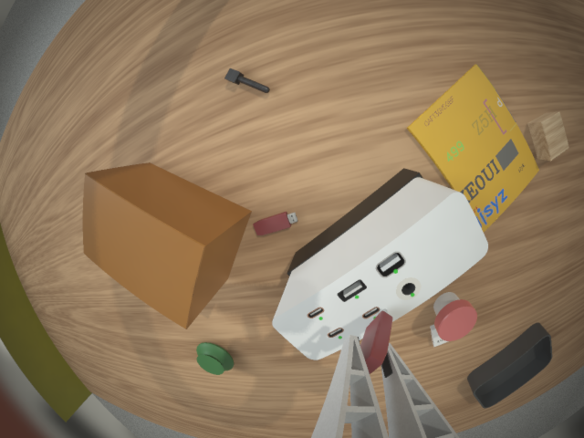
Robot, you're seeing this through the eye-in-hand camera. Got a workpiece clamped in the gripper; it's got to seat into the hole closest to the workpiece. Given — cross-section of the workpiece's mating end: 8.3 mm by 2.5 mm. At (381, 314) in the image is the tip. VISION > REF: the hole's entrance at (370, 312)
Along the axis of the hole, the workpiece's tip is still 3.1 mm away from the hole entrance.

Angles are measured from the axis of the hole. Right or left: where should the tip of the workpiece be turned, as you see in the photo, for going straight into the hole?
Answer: left

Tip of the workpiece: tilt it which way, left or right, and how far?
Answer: 13° to the left

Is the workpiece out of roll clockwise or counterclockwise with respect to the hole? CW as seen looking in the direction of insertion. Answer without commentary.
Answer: Counterclockwise

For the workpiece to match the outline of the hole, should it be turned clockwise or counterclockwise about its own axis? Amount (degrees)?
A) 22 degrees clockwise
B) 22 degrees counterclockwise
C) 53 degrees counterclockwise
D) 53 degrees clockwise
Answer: A

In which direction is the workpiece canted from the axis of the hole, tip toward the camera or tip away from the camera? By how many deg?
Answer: 10 degrees away

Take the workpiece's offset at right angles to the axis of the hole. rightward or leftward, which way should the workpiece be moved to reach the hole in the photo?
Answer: leftward

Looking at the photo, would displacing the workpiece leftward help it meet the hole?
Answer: Yes
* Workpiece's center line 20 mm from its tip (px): (375, 339)
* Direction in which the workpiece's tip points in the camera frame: [0.43, -0.16, 0.89]
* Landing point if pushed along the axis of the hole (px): (380, 311)
